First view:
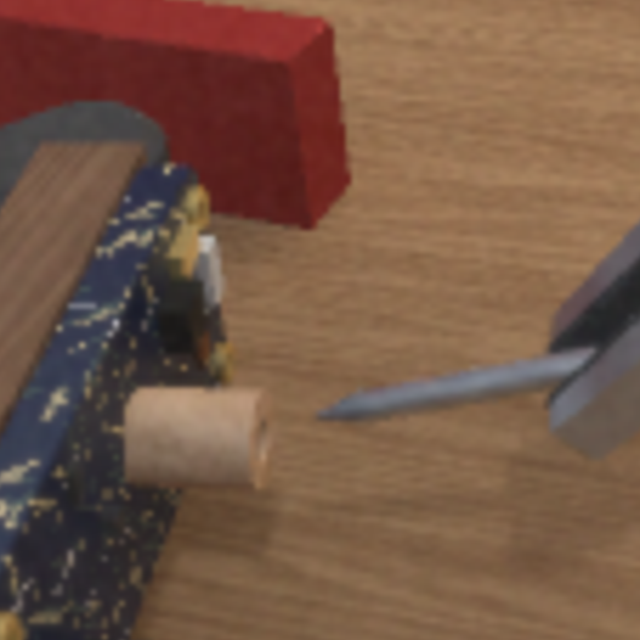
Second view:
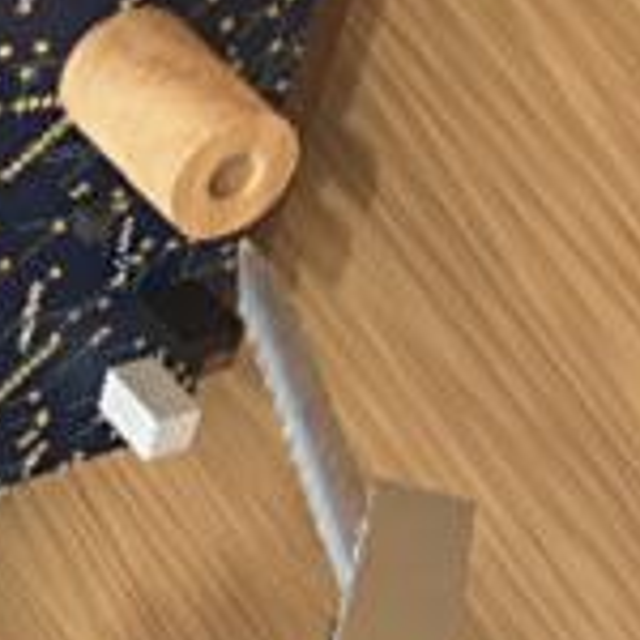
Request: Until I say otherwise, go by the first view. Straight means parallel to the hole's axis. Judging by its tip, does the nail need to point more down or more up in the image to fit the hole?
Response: up
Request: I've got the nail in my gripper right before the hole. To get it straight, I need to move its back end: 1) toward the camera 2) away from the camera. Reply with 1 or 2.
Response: 2
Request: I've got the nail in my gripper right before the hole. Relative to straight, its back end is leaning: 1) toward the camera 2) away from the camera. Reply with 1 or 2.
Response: 1
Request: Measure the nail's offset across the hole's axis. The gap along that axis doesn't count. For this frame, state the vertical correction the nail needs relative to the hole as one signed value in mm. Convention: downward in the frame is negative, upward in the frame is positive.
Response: -3.4 mm
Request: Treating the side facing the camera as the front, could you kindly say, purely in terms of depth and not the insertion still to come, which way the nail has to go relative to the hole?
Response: Toward the back
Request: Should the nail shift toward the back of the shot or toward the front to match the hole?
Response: Toward the back
